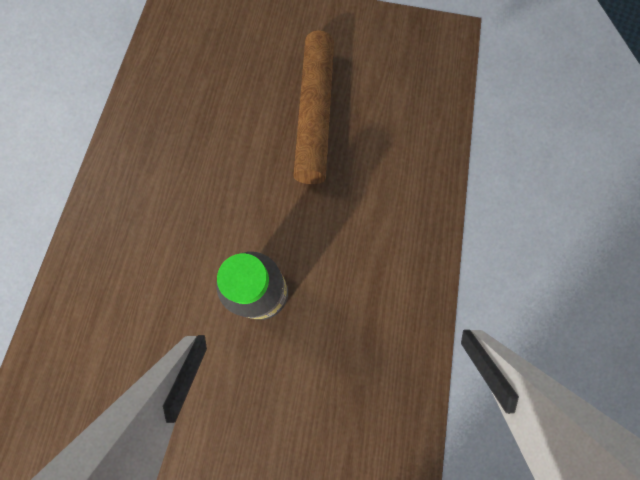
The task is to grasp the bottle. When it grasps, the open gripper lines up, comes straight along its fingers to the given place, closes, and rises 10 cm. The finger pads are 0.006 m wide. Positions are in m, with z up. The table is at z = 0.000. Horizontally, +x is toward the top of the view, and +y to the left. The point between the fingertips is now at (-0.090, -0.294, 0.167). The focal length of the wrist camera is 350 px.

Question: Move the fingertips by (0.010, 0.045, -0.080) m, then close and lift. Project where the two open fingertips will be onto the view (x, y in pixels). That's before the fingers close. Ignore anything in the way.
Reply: (167, 317) and (318, 314)

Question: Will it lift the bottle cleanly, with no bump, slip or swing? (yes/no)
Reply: no

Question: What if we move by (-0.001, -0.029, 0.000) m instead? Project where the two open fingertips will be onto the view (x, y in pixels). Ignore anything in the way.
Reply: (296, 344) and (548, 338)

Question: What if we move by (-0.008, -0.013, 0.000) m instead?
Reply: (244, 369) and (502, 363)

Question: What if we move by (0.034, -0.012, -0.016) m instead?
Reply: (257, 250) and (467, 247)

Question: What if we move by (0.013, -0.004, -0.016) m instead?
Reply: (232, 303) and (450, 299)

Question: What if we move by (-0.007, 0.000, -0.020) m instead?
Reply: (220, 361) and (441, 356)

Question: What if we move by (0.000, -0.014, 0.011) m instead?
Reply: (244, 342) and (525, 336)

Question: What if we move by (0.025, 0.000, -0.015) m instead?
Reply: (223, 270) and (438, 266)
